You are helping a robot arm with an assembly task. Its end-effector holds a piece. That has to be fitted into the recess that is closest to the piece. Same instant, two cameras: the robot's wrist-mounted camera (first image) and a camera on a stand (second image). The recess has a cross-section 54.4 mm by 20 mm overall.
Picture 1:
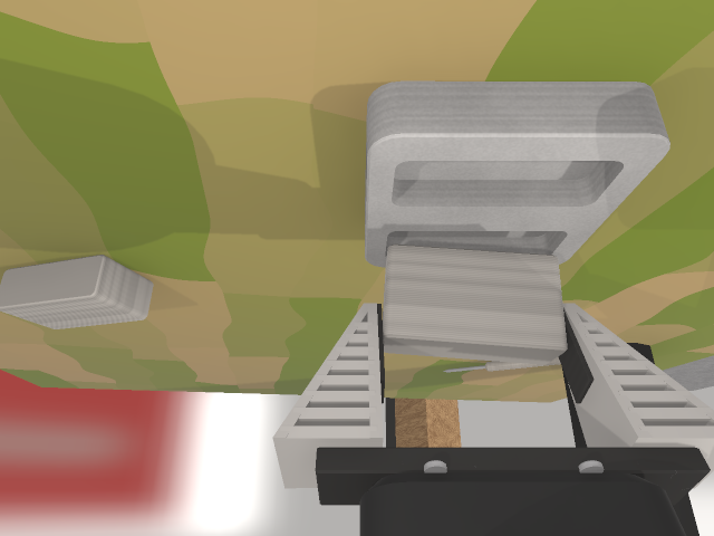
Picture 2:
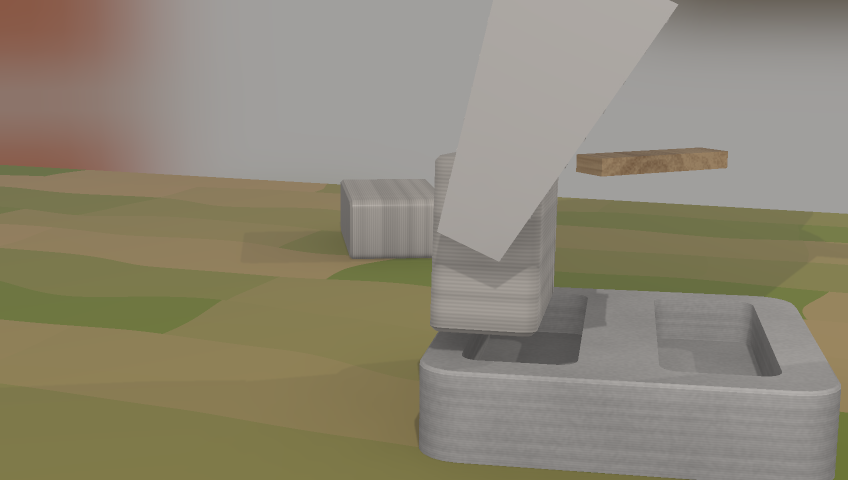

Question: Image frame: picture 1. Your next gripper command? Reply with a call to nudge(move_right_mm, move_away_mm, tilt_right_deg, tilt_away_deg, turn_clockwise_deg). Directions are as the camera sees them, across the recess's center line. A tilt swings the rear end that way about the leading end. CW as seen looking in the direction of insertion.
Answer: nudge(1.9, -6.2, 4, 2, 0)
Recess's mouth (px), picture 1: (472, 246)
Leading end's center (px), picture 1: (467, 261)
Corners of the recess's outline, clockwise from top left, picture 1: (388, 230), (571, 231), (547, 259), (384, 259)
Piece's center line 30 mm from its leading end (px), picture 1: (469, 350)
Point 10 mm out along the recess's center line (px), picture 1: (475, 275)
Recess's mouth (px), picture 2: (530, 323)
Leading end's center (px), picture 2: (497, 310)
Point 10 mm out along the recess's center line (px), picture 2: (532, 272)
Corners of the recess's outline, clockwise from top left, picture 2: (494, 290), (588, 294), (577, 365), (459, 359)
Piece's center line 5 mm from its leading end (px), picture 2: (498, 284)
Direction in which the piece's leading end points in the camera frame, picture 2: [-0.03, 0.99, 0.10]
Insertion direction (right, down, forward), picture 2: [-0.01, 0.98, 0.18]
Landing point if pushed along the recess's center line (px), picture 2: (497, 321)
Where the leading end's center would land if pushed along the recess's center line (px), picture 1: (467, 255)

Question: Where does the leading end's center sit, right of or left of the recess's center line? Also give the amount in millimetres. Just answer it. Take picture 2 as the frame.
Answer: Left, 6.4 mm

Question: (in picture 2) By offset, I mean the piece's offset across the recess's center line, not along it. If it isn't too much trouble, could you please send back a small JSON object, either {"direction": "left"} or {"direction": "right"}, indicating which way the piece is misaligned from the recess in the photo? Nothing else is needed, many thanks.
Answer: {"direction": "left"}
